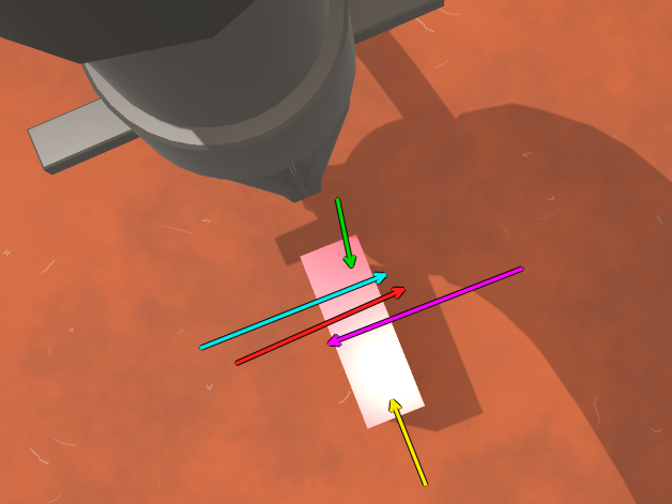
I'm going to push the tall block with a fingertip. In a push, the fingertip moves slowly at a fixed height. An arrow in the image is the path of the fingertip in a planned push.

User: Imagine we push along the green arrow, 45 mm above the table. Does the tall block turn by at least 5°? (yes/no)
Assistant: no
